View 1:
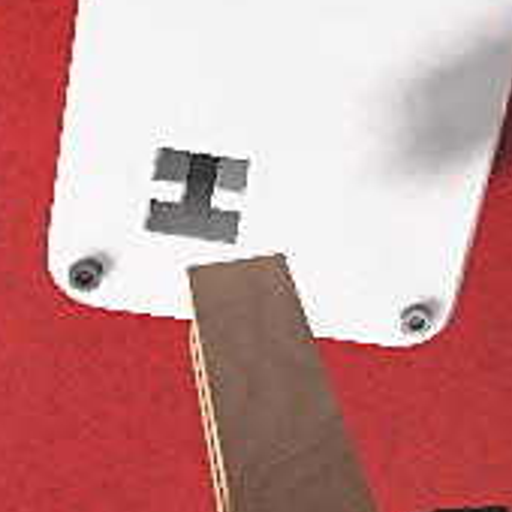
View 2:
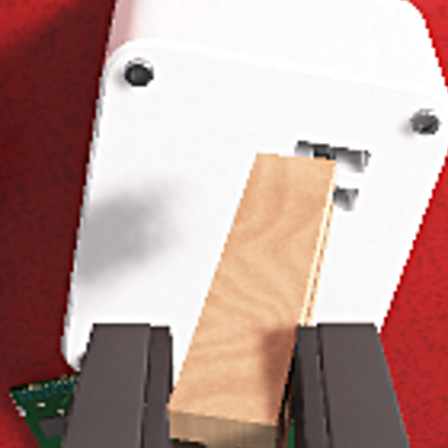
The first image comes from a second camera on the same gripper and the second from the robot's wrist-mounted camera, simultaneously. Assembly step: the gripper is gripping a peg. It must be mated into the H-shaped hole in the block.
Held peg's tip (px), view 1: (237, 301)
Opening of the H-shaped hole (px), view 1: (198, 195)
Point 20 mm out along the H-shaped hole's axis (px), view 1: (180, 275)
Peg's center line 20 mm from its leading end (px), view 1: (265, 410)
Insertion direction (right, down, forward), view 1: [-0.09, -0.29, 0.95]
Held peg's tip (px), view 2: (295, 189)
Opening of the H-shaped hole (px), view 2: (324, 177)
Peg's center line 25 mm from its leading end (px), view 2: (266, 294)
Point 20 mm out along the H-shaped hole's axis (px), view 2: (334, 254)
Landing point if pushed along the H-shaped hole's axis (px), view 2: (290, 139)
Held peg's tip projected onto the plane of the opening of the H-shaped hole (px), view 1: (243, 244)
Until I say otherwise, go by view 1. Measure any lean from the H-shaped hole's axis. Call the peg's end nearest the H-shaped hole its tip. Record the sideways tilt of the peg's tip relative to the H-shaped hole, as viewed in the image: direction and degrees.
Left, 12°
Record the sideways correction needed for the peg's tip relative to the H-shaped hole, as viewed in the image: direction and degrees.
Right, 12°
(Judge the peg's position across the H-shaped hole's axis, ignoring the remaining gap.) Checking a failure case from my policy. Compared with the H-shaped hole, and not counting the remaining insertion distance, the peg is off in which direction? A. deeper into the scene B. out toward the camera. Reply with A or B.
A
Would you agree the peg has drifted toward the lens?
No
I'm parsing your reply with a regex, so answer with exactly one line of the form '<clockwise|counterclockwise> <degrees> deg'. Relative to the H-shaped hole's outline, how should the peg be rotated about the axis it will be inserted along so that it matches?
clockwise 12 deg
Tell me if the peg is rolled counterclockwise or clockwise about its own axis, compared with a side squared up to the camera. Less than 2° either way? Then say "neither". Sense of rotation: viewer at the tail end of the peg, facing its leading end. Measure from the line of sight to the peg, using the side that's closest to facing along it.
Clockwise
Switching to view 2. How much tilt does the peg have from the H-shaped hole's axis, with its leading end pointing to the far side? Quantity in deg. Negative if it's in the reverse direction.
4
